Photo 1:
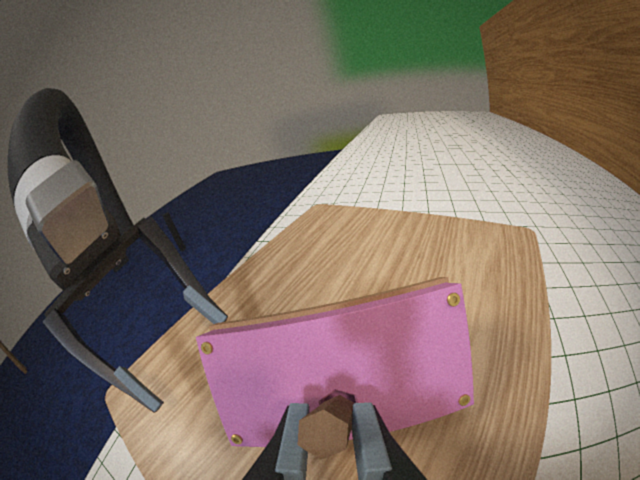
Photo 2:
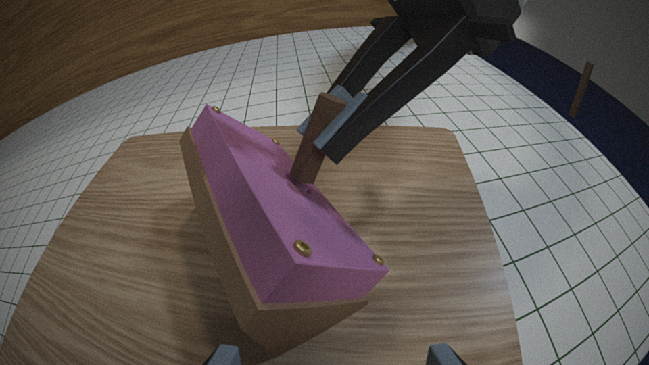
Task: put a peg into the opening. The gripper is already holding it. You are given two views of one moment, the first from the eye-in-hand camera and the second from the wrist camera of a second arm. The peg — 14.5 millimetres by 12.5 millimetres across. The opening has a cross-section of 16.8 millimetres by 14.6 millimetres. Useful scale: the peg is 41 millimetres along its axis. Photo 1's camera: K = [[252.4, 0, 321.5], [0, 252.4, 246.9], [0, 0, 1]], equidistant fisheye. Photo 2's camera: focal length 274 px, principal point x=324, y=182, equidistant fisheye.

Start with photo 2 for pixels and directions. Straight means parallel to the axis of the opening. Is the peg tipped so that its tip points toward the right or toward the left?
Its tip points toward the right.
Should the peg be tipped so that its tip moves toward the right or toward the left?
Its tip should move toward the left.
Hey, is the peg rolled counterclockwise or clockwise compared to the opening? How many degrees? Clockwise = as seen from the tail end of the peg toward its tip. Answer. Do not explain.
clockwise, 12.5°
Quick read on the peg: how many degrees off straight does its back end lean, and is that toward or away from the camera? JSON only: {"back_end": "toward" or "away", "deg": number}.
{"back_end": "toward", "deg": 16.5}
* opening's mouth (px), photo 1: x=339, y=407
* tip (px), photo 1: x=338, y=411
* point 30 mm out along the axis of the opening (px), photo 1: x=338, y=449
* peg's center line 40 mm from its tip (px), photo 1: x=323, y=434
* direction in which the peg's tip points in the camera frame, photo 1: [0.16, 0.46, 0.87]
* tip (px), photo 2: x=303, y=176
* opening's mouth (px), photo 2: x=298, y=183
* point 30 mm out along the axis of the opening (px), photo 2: x=335, y=135
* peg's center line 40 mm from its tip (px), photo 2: x=332, y=101
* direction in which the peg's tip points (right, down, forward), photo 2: [-0.35, 0.82, 0.46]
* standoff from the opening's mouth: 4.3 mm
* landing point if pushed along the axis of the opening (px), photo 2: x=297, y=182
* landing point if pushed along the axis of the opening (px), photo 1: x=339, y=406
